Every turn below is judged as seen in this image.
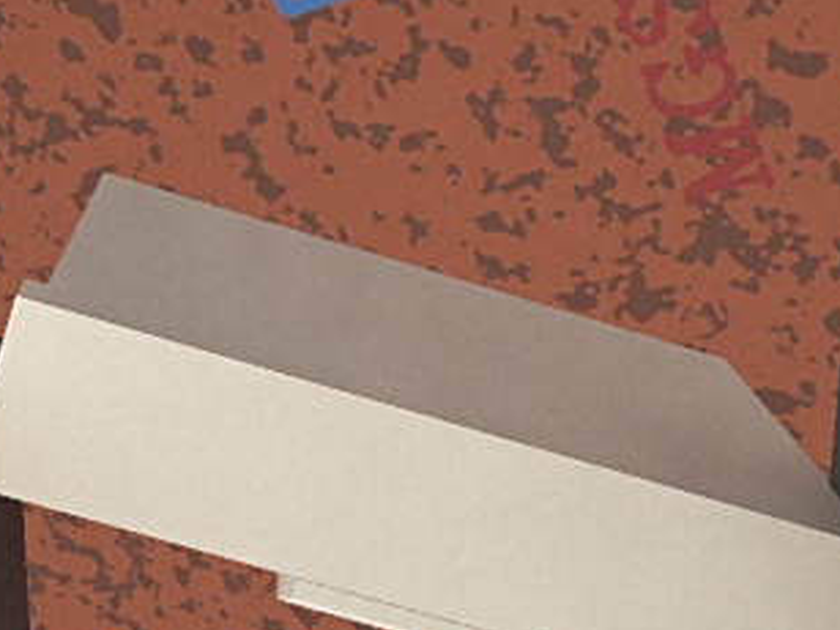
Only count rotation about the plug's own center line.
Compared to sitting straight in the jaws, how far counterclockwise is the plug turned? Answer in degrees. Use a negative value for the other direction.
-18
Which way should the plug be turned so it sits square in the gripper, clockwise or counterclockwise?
counterclockwise
